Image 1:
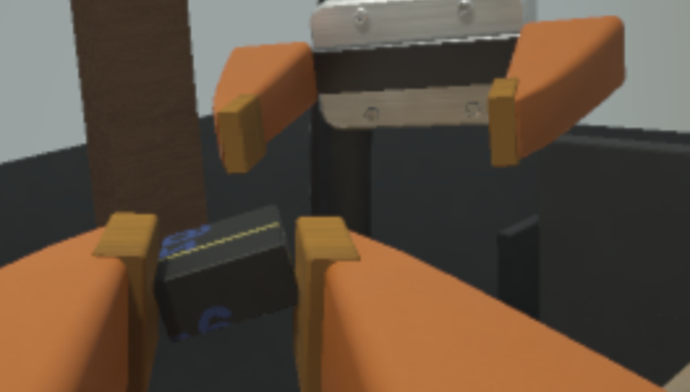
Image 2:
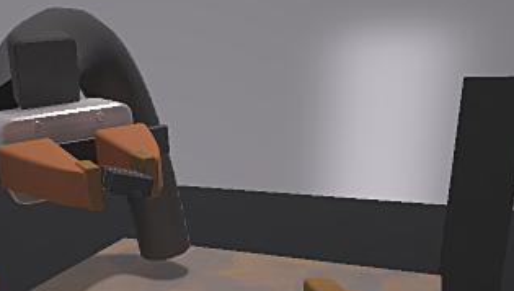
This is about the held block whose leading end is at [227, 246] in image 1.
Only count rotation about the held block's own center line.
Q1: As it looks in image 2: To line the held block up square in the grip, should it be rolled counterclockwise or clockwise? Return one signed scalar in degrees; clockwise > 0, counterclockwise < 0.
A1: -19
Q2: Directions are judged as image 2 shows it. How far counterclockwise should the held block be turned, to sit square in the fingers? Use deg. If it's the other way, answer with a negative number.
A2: 19
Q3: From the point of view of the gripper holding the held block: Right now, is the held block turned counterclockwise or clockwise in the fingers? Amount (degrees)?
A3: 19° counterclockwise
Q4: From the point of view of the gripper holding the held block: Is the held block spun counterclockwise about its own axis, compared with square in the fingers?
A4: Yes
